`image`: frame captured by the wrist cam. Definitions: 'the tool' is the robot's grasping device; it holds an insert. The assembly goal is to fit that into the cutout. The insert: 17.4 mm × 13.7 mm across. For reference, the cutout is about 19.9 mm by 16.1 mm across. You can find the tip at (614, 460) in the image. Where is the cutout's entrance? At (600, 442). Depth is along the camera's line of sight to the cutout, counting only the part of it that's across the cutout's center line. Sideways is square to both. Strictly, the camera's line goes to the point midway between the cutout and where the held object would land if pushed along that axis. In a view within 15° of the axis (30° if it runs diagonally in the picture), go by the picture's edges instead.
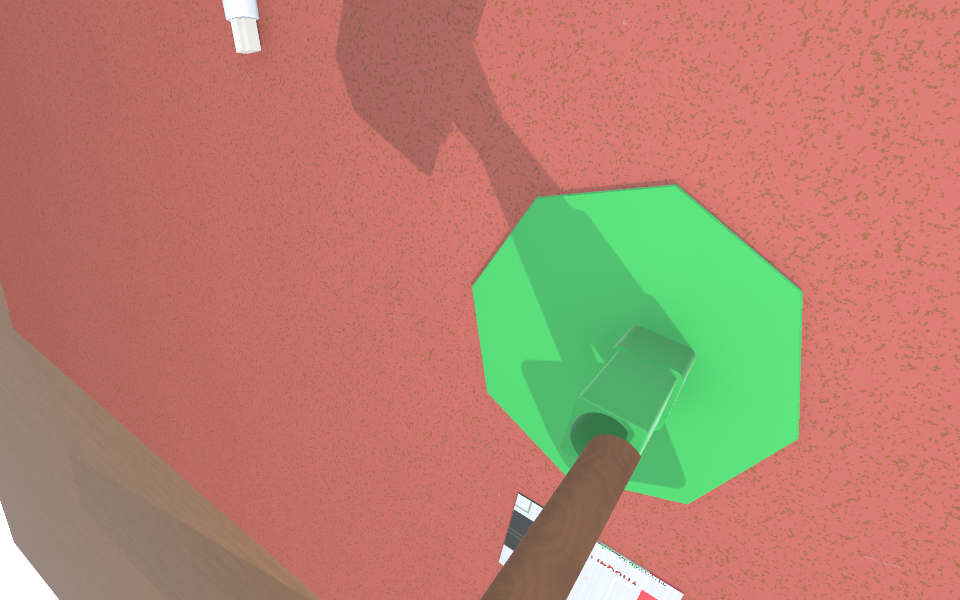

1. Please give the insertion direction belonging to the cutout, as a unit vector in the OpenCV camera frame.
[0.53, -0.29, 0.80]
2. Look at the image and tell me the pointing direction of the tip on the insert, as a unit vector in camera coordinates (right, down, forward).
[0.55, -0.34, 0.77]
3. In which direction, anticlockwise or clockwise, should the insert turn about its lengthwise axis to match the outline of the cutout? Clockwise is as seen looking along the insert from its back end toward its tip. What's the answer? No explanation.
Anticlockwise
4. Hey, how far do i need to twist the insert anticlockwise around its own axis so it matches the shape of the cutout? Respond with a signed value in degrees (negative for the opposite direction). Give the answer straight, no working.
11.5
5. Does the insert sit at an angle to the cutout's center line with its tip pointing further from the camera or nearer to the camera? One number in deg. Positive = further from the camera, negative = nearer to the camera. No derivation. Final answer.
-3.5
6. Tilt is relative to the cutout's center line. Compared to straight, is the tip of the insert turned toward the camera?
Yes
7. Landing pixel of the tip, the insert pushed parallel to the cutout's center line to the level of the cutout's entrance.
(618, 453)
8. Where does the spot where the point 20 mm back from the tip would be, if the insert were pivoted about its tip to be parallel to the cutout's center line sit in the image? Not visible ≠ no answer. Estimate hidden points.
(589, 501)
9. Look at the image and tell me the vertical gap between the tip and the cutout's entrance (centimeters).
0.41
